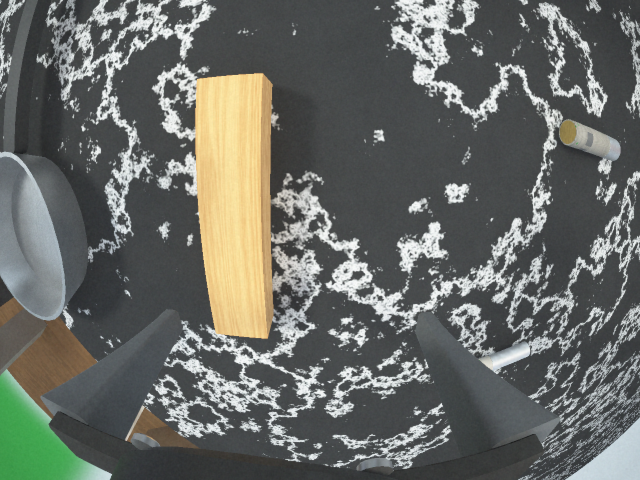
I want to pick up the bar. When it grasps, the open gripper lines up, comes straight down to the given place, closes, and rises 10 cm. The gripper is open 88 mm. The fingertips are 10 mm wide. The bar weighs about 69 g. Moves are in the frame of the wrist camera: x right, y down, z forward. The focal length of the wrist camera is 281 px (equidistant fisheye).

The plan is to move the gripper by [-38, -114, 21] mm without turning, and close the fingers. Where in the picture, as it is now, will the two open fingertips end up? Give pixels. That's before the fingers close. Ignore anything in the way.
[151, 84] and [314, 62]

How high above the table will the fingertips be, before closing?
15 mm

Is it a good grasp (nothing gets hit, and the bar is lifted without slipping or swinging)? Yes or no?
No

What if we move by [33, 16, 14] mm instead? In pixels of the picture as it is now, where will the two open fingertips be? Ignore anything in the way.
[272, 353] and [471, 342]

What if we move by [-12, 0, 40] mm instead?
[196, 298] and [367, 300]

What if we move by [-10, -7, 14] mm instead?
[174, 293] and [382, 296]

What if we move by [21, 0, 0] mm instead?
[231, 324] and [466, 318]
